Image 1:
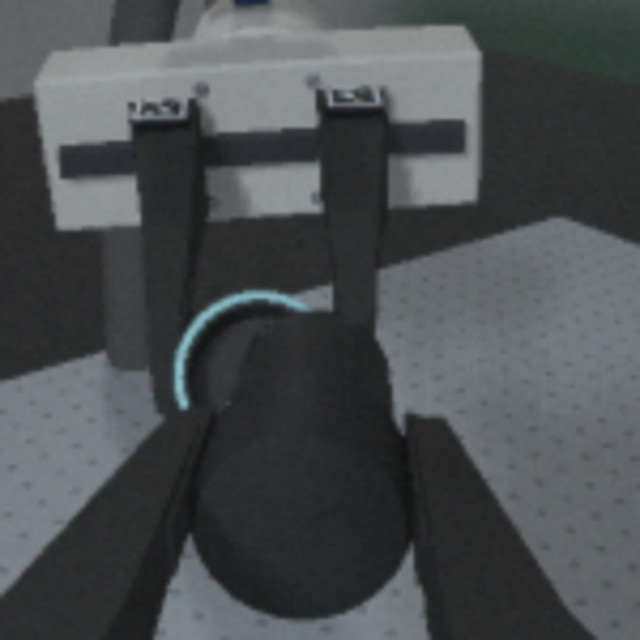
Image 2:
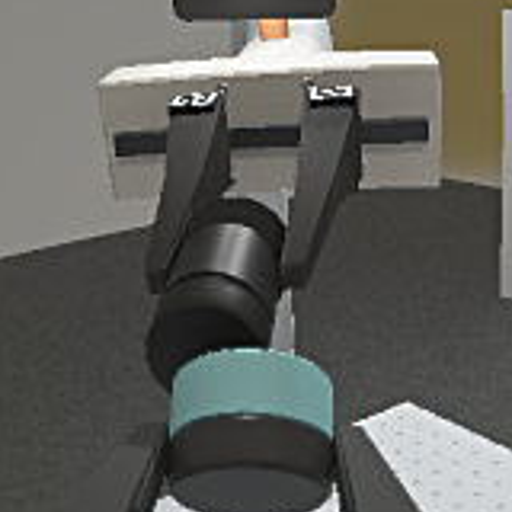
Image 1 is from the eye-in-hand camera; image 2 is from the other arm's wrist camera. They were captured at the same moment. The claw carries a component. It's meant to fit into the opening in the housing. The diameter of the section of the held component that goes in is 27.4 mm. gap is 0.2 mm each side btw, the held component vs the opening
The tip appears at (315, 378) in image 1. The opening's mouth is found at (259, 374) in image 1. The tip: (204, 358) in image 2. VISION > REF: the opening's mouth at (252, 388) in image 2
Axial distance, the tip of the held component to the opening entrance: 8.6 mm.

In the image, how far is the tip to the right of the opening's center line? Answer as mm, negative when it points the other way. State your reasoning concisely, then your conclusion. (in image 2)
Tip at (204, 358), opening at (252, 388)
Gap along the axis ≈ 8.6 mm
Pushed straight in, it lands at (202, 393)
Its miss has a component of 50.0 px left
Scale that way ≈ 4.78 px/mm
Offset = 50.0 / 4.78 = 10.5 mm
Answer: -10.5
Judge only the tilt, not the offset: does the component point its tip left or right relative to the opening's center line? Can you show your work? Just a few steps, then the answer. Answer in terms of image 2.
Tip at (204, 358)
50 mm back along its center line: (233, 259)
If it were straight, that would be at (217, 185)
The difference has a component of 19.2 px right
At about 3.82 px/mm, that's 19.2 / 3.82 = 5.0 mm
Its tail end leans asin(5.0 / 50) = 6° that way, so its tip points left
Answer: Left
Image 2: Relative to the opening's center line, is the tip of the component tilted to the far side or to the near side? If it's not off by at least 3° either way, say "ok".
Near side
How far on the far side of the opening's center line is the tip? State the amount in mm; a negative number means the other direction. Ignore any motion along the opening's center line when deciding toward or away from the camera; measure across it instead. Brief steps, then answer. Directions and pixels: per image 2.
Tip at (204, 358), opening at (252, 388)
Gap along the axis ≈ 8.6 mm
Pushed straight in, it lands at (202, 393)
Its miss has a component of 8.1 px to the far side
Scale that way ≈ 2.19 px/mm
Offset = 8.1 / 2.19 = 3.7 mm
Answer: 3.7
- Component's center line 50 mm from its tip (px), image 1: (303, 494)
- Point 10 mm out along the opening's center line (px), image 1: (256, 365)
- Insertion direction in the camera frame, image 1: [-0.07, 0.25, 0.96]
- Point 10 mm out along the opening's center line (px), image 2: (254, 346)
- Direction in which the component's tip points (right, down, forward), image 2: [-0.06, 0.51, -0.86]
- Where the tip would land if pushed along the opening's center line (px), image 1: (315, 385)
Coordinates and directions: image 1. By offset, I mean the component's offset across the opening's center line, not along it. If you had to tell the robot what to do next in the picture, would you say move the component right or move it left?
I'd say move it left.
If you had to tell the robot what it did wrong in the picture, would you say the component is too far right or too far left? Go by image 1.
I'd say it's too far right.
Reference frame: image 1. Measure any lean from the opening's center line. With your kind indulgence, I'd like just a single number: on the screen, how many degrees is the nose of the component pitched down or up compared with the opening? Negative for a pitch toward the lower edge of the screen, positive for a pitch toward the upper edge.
+28°
